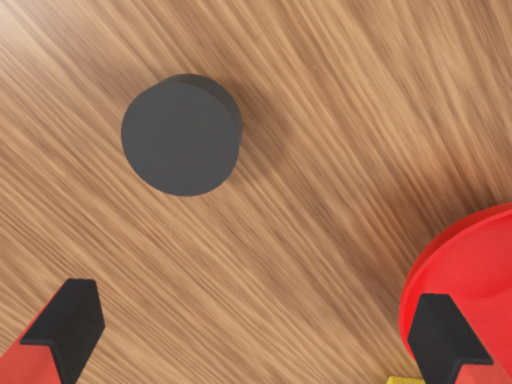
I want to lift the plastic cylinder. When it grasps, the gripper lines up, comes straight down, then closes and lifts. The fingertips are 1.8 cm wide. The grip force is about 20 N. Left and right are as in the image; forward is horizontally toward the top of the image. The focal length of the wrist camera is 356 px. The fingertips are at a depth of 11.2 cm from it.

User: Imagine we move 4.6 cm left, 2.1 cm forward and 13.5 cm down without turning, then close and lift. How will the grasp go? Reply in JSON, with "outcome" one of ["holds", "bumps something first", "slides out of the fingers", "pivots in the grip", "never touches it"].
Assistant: {"outcome": "holds"}
